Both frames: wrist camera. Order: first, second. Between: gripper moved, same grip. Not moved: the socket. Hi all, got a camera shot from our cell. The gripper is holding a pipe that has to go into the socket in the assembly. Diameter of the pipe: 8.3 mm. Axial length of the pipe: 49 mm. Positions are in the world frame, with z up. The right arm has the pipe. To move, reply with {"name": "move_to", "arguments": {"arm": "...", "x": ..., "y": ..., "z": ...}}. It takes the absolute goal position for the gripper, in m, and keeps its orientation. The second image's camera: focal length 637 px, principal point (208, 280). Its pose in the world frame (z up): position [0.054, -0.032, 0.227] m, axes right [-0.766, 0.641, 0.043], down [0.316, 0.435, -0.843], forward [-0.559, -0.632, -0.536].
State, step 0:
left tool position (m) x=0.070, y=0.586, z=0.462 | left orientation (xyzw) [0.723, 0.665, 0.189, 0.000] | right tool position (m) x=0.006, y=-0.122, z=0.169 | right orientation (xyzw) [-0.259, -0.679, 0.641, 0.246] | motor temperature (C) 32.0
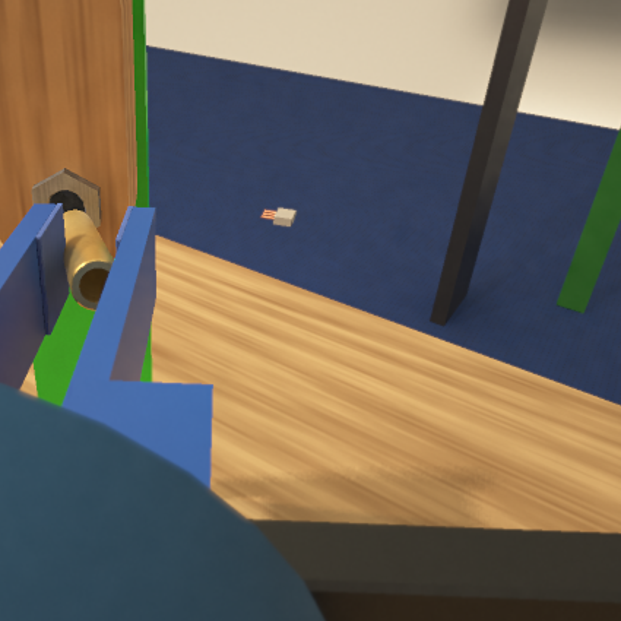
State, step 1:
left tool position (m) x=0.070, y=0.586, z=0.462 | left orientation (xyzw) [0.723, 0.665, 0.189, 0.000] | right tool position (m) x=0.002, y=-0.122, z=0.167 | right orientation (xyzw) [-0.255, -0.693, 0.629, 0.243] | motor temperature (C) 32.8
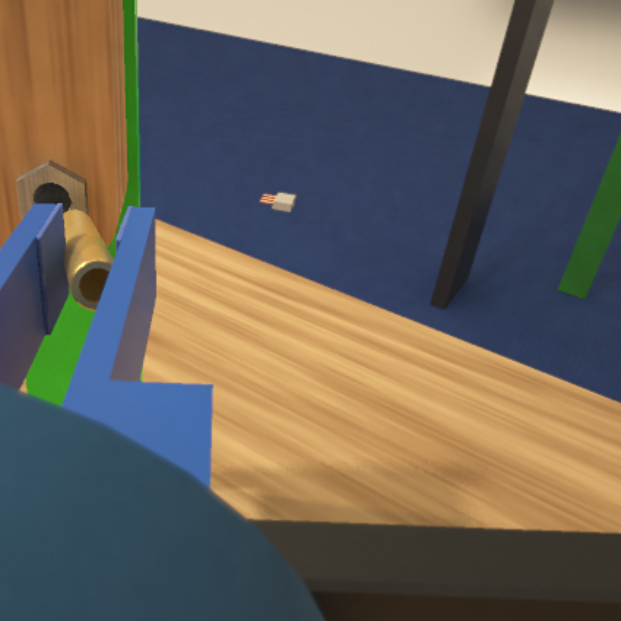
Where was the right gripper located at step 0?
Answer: x=0.006, y=-0.122, z=0.169
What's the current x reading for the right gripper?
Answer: 0.002
